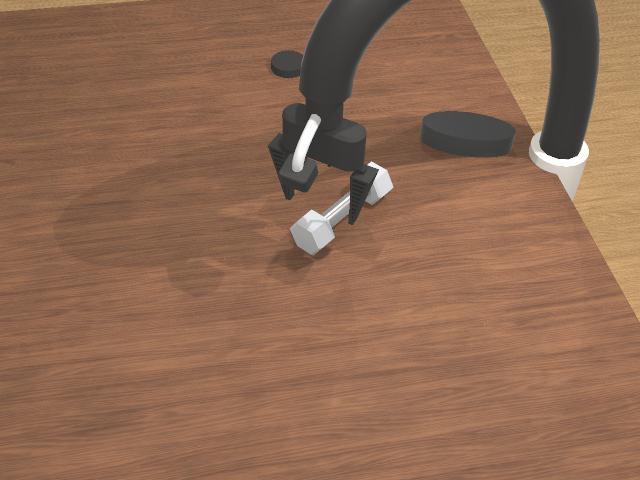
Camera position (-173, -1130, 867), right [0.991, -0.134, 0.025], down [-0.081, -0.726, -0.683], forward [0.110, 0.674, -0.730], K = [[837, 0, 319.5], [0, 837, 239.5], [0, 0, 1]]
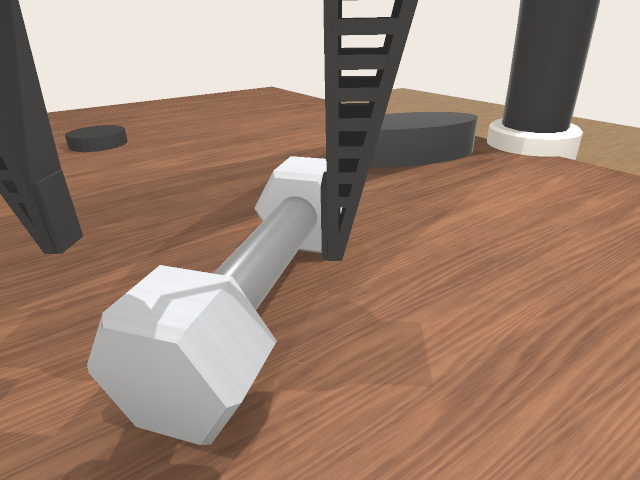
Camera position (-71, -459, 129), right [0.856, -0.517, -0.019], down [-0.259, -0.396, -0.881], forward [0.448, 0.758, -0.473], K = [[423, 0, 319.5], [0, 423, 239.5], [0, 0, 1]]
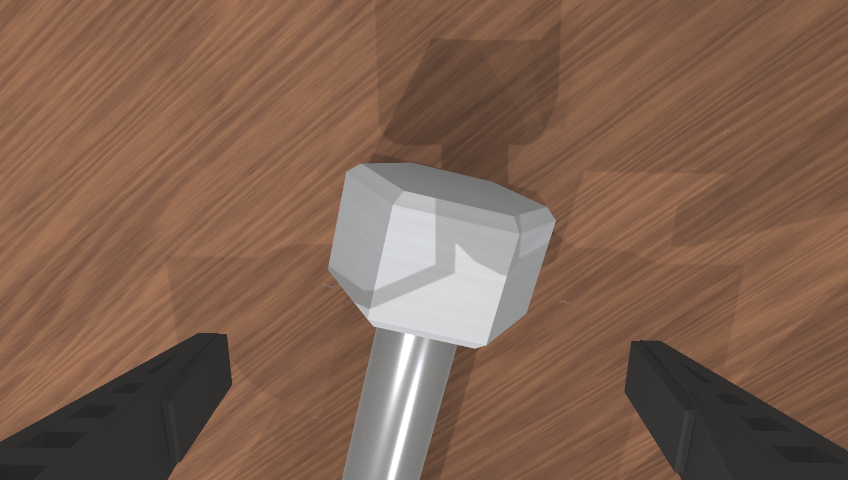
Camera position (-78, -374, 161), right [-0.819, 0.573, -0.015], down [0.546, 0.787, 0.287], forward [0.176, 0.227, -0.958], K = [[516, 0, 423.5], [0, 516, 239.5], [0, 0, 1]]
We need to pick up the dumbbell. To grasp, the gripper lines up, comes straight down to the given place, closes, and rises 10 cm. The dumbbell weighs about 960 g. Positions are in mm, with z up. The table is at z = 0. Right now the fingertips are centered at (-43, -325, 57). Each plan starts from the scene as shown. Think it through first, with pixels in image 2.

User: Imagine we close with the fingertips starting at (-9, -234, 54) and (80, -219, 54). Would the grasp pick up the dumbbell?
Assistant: Open fingertips: (208, 169) and (328, 138)
Their height above the table: 54 mm
Way in: clear.
Between the pads: nothing. They close 4 mm short of it.
Answer: No.

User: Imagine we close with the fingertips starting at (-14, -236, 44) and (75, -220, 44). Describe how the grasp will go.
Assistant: Open fingertips: (202, 189) and (323, 155)
Their height above the table: 44 mm
Way in: clear.
The fingers overlap it by 6 mm from their tips.
They meet a corner or a slope.
That's too steep for friction to hold.
Answer: It slips out as the fingers close.

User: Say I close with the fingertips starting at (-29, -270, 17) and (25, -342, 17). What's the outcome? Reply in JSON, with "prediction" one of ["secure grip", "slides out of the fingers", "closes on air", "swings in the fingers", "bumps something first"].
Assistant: Open fingertips: (201, 264) and (373, 301)
Their height above the table: 17 mm
Way in: clear.
The fingers overlap it by 20 mm from their tips.
Width at the pads: 24 mm
Once gripped, the pads press on it head-on.
Weight: about 960 g
Center of mass: (262, 257), 5 mm horizontally from the middle of where it's gripped
The pads can hold that.
Answer: {"prediction": "secure grip"}

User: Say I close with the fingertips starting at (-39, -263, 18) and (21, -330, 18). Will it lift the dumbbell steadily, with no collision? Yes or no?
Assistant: Open fingertips: (177, 263) and (350, 290)
Their height above the table: 18 mm
Way in: clear.
The fingers overlap it by 19 mm from their tips.
Width at the pads: 23 mm
Once gripped, the pads press on it head-on.
Weight: about 960 g
Center of mass: (262, 257), 5 mm horizontally from the middle of where it's gripped
The pads can hold that.
Answer: Yes

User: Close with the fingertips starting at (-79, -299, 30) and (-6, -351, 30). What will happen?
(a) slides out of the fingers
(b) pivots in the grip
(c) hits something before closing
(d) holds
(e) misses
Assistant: Open fingertips: (94, 305) and (324, 313)
Their height above the table: 30 mm
Way in: clear.
The fingers overlap it by 20 mm from their tips.
They meet a corner or a slope.
That's too steep for friction to hold.
Answer: a
